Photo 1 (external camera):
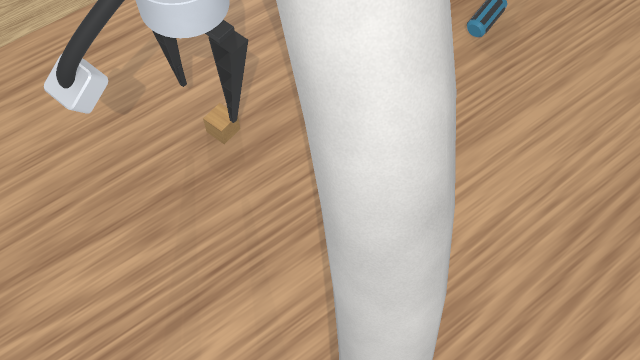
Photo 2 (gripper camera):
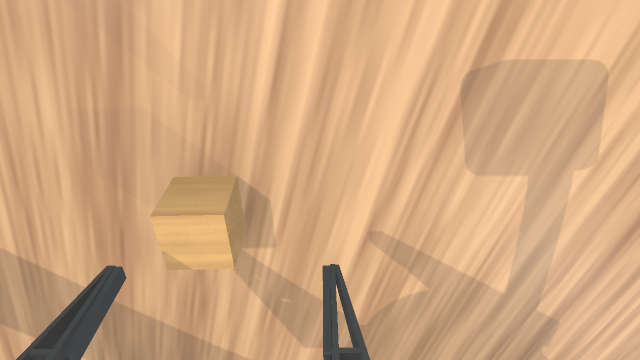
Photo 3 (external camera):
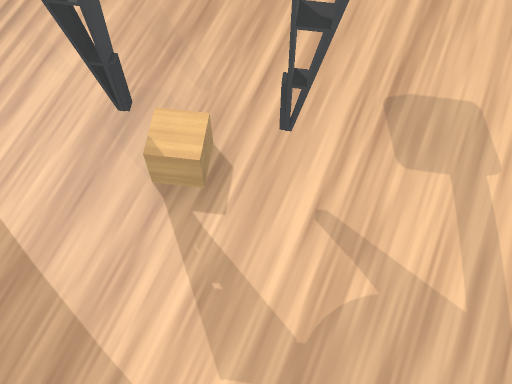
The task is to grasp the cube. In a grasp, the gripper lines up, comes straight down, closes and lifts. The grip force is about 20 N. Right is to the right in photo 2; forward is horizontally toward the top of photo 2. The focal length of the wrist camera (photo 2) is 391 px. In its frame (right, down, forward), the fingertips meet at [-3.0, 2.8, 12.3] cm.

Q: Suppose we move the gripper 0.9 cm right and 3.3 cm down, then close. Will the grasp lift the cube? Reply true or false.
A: false

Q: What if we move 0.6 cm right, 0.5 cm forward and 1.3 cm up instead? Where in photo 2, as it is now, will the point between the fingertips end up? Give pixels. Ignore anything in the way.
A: [234, 292]

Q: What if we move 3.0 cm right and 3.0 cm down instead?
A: [319, 212]

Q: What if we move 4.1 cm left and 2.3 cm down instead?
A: [124, 225]
